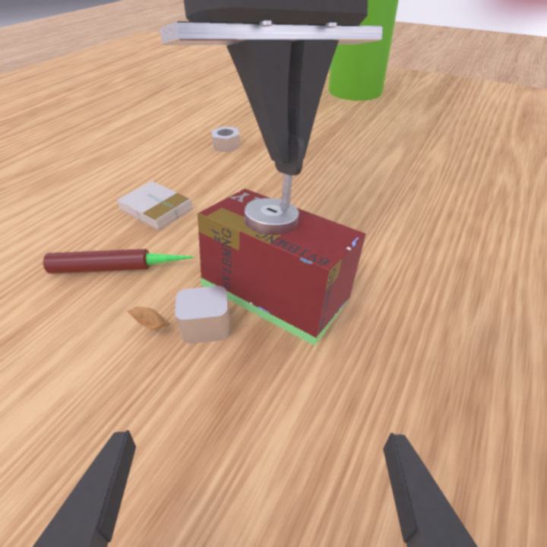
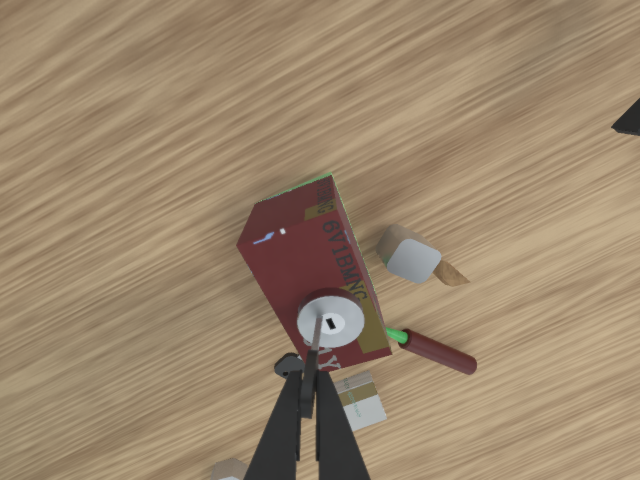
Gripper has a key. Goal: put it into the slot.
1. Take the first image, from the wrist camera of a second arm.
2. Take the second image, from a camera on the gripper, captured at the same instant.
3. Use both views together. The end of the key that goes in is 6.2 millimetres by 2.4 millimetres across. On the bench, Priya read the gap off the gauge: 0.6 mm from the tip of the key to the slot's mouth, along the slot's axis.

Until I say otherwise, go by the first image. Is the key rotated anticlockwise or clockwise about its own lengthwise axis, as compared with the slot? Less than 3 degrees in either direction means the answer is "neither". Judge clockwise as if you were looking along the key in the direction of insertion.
clockwise
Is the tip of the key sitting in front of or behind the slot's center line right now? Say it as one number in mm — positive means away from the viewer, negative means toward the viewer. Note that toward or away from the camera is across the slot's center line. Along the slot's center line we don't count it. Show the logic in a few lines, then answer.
The first image: tip at (283, 210), slot at (271, 210)
The second image: tip at (320, 317), slot at (330, 323)
Let g be the gap along the axis, d the offset away from the first image's camera, and s the offset to the right in the first image
s ≈ 6.4 mm
In the first image it looks 0.2 mm out along the axis: 0.88 g + 0.47 d - 0.01 s = 0.2
In the second image it looks -4.4 mm across the axis (right is positive): -0.66 d - 0.75 s = -4.4
Solving: g = 0.6 mm, d = -0.6 mm
Final answer: -0.6
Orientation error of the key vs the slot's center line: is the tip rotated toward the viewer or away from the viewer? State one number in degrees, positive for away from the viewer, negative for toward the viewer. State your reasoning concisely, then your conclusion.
Tip at (283, 210)
30 mm back along its center line: (289, 152)
If it were straight, that would be at (289, 156)
The difference has a component of 4.8 px away from the viewer
At about 0.72 px/mm, that's 4.8 / 0.72 = 6.7 mm
Its tail end leans asin(6.7 / 30) = 13° that way, so its tip points toward the viewer
Final answer: -13
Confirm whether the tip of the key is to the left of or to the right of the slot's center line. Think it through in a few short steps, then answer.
Tip at (283, 210), slot at (271, 210)
Gap along the axis ≈ 0.6 mm
Pushed straight in, it lands at (283, 211)
Its miss has a component of 11.9 px to the right
Scale that way ≈ 1.86 px/mm
Offset = 11.9 / 1.86 = 6.4 mm
Final answer: right
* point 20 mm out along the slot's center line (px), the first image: (274, 175)
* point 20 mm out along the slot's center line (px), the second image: (333, 361)
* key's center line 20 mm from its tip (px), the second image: (313, 359)
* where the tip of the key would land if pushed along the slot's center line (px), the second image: (320, 315)
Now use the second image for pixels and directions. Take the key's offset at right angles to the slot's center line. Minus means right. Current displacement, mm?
4.5 mm
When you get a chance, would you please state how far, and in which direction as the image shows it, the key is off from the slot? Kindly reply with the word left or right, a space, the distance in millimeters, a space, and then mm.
left 4.5 mm
